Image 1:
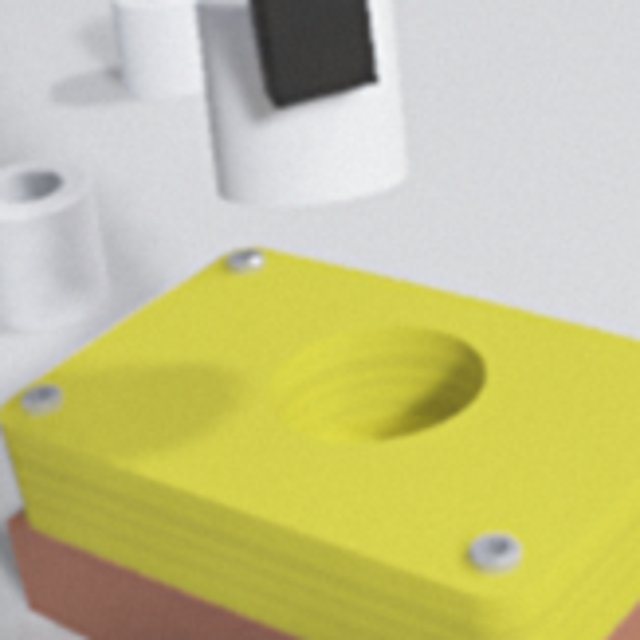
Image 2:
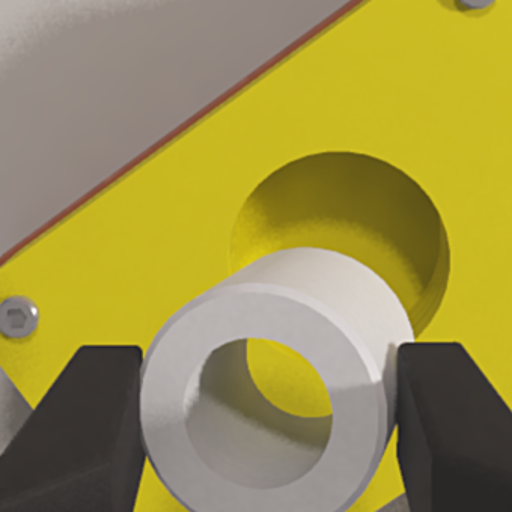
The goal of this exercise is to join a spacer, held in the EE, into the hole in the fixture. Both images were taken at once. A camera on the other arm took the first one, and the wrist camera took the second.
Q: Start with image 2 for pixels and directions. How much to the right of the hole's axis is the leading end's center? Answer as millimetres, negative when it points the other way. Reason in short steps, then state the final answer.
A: Leading end at (308, 354), hole at (338, 261)
Gap along the axis ≈ 24.6 mm
Pushed straight in, it lands at (312, 289)
Its miss has a component of 25.6 px to the left
Scale that way ≈ 8.83 px/mm
Offset = 25.6 / 8.83 = 2.9 mm
Answer: -2.9
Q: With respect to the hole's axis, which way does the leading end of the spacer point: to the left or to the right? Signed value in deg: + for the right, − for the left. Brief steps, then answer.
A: Leading end at (308, 354)
20 mm back along its center line: (260, 409)
If it were straight, that would be at (303, 431)
The difference has a component of 43.1 px to the left
At about 12.72 px/mm, that's 43.1 / 12.72 = 3.4 mm
Its rear end leans asin(3.4 / 20) = 10° that way, so its leading end points to the right
Answer: 10
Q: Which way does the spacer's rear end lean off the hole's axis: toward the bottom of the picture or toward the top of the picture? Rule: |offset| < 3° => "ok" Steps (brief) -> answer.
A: Leading end at (308, 354)
20 mm back along its center line: (260, 409)
If it were straight, that would be at (303, 431)
The difference has a component of 19.5 px toward the top of the picture
At about 12.23 px/mm, that's 19.5 / 12.23 = 1.6 mm
Its rear end leans asin(1.6 / 20) = 5° that way, so its leading end points toward the bottom of the picture
Answer: up
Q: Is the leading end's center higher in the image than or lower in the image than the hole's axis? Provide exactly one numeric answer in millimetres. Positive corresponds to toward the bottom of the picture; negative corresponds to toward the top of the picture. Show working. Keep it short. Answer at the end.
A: Leading end at (308, 354), hole at (338, 261)
Gap along the axis ≈ 24.6 mm
Pushed straight in, it lands at (312, 289)
Its miss has a component of 28.2 px toward the bottom of the picture
Scale that way ≈ 8.61 px/mm
Offset = 28.2 / 8.61 = 3.3 mm
Answer: 3.3
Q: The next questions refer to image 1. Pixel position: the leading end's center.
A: (311, 181)
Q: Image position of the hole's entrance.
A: (376, 381)
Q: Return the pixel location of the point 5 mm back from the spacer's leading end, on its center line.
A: (306, 136)
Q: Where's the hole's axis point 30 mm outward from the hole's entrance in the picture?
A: (341, 137)
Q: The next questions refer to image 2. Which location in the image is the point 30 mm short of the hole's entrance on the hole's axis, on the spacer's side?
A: (339, 338)
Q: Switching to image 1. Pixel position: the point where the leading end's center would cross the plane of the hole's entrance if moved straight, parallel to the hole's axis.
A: (341, 376)
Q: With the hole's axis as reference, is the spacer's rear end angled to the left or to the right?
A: right
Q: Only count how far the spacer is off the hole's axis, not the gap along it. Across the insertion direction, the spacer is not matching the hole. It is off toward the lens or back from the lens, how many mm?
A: Back from the lens, 2.2 mm.
